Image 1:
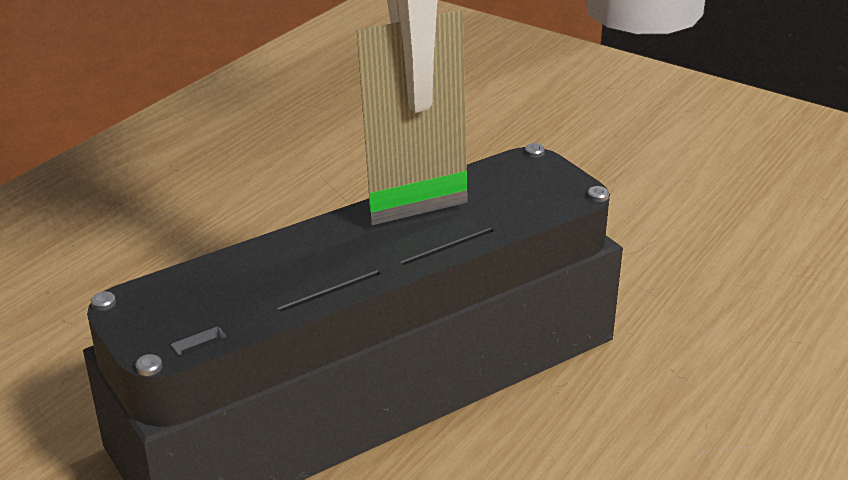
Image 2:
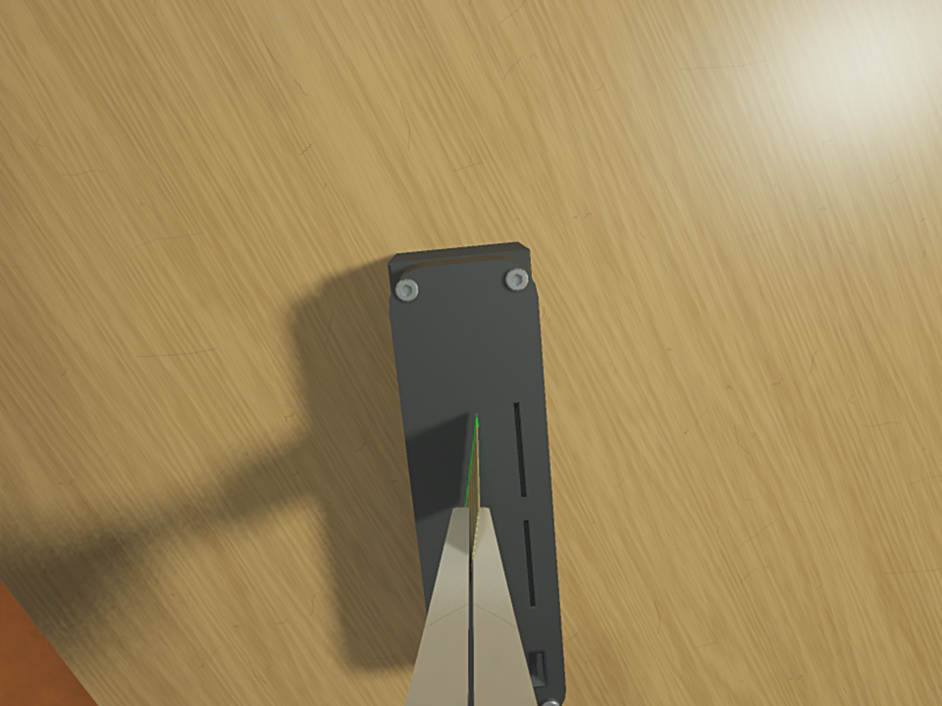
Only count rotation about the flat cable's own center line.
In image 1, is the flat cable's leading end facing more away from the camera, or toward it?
Away
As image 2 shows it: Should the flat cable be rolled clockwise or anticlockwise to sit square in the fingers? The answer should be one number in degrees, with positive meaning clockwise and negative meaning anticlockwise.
-6.6
